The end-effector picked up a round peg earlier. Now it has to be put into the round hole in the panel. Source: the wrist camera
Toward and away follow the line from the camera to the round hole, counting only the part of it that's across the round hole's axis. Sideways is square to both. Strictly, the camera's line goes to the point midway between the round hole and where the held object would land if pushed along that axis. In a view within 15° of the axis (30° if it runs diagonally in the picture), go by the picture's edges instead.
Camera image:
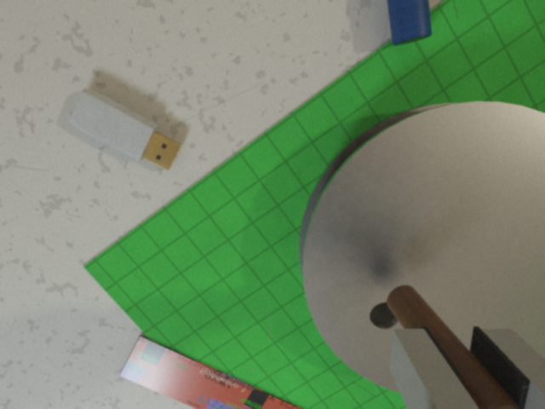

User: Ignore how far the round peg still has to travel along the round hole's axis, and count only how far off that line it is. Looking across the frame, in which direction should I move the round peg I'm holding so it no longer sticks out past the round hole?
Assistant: To the left.

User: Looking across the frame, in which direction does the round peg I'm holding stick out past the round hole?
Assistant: To the right.

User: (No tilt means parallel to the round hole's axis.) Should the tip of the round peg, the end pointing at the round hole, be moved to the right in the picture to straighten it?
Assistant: Yes

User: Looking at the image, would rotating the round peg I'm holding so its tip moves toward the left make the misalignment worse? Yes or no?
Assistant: Yes

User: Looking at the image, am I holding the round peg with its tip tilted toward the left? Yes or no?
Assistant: Yes

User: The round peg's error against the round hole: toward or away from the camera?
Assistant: Toward

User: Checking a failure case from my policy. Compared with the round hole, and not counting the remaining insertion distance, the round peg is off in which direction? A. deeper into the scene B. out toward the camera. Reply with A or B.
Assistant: B

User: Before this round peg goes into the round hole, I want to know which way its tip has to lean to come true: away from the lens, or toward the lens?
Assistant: Away from the lens

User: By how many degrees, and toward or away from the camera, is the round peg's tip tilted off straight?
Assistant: 12 degrees, toward the camera.
